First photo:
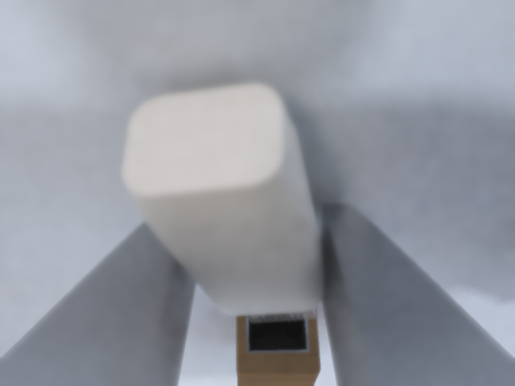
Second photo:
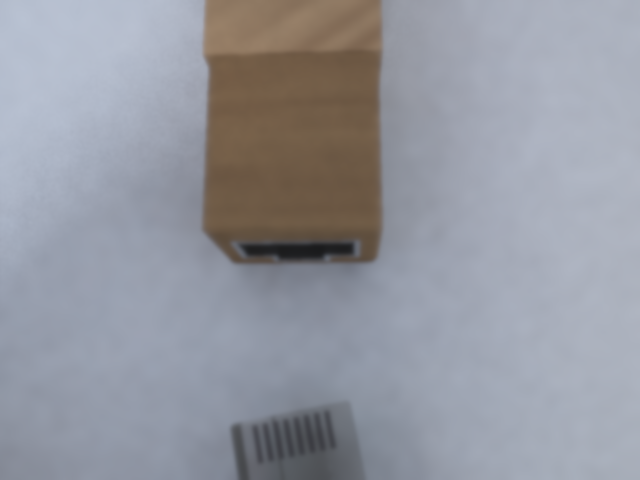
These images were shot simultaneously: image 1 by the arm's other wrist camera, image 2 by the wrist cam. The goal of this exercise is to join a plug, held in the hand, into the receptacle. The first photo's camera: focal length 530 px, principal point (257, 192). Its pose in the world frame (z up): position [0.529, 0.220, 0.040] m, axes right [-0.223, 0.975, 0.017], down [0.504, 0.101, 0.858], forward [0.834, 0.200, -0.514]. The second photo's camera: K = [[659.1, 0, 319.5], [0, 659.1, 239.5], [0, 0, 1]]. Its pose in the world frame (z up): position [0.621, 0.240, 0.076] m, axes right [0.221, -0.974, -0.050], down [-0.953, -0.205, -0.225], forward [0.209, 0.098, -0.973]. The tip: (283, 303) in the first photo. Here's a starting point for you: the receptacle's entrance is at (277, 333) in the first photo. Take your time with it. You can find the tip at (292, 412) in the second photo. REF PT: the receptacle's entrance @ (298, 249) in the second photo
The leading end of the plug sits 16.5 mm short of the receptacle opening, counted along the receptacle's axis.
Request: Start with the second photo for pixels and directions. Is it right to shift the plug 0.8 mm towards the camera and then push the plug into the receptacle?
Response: No. Swing the plug's back end 11.0° left, pivoting on its tip. Then make that move, and push it straight in.
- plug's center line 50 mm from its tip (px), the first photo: (208, 149)
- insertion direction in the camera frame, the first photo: [0.00, 0.51, 0.86]
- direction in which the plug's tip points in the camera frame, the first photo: [0.19, 0.49, 0.85]
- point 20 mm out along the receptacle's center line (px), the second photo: (296, 449)
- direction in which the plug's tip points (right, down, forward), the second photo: [-0.19, -0.95, 0.24]
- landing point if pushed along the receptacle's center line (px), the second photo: (293, 250)
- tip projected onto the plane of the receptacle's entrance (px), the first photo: (279, 330)
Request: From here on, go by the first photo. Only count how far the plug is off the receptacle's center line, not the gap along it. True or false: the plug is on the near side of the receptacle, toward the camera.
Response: False
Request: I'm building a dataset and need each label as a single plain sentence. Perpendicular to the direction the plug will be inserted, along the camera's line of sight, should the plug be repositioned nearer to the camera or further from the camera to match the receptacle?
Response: It should be repositioned nearer to the camera.
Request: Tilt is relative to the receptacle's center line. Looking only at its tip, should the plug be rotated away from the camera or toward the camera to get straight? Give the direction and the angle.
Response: Toward the camera, 2.5°
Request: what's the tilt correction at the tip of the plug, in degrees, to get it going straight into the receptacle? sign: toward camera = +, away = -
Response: +2.5°
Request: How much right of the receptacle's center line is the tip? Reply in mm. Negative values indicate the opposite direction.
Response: 0.4
